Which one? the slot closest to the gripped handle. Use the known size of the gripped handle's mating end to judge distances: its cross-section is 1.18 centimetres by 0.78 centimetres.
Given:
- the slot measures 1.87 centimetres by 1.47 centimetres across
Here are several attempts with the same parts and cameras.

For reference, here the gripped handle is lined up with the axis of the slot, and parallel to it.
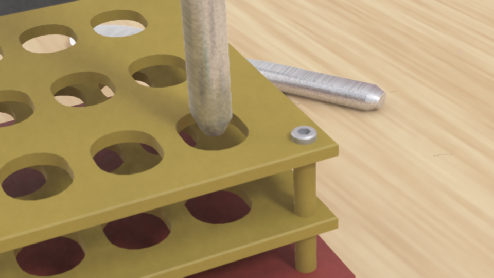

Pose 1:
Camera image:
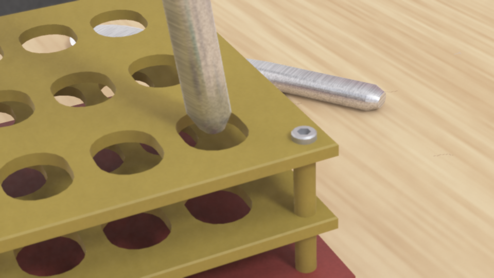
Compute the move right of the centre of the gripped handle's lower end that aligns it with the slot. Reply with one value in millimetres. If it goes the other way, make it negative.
0.0

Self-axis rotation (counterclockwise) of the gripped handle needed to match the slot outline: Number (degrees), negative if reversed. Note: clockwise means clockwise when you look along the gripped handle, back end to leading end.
-12

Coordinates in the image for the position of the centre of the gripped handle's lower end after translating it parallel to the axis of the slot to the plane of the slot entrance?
(211, 128)

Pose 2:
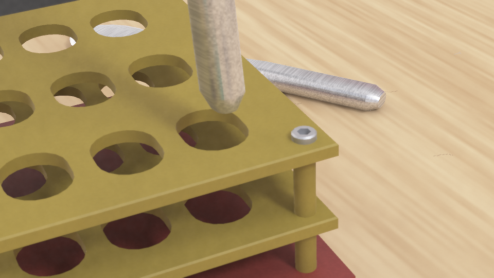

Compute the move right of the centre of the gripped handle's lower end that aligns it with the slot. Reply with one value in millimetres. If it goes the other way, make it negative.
-3.0

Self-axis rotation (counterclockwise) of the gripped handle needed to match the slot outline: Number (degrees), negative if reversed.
-6

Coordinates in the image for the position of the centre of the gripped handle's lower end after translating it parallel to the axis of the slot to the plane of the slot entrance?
(226, 141)
